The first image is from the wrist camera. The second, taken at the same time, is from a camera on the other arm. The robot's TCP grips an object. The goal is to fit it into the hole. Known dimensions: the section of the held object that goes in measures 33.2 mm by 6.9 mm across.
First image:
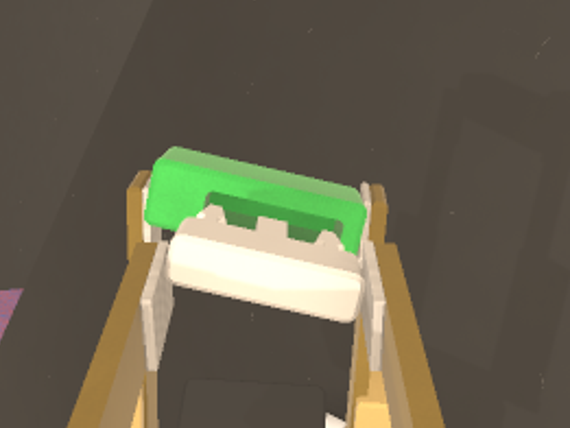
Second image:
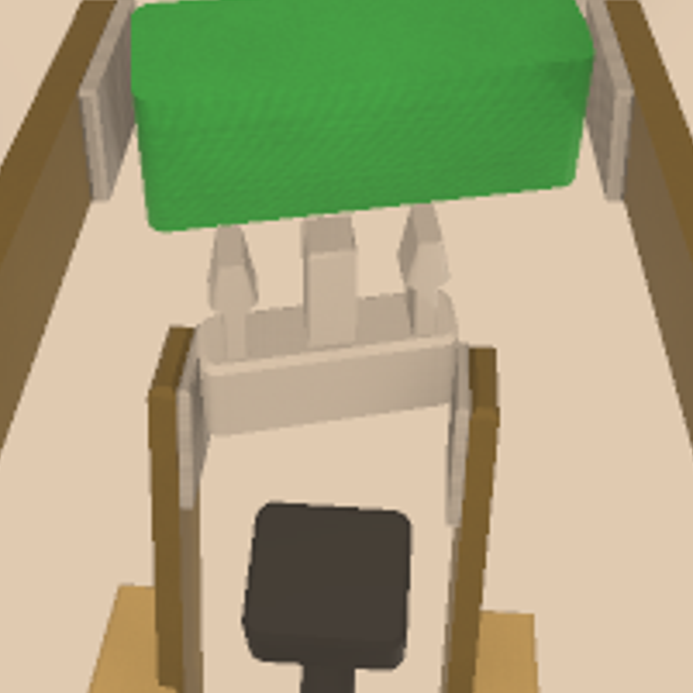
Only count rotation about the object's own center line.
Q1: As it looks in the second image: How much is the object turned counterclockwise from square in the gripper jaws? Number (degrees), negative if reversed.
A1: +13
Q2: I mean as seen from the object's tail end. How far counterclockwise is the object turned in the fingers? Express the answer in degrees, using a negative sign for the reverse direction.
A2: -13
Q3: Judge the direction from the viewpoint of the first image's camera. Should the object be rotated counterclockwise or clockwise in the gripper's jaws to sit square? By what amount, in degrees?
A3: 13° counterclockwise
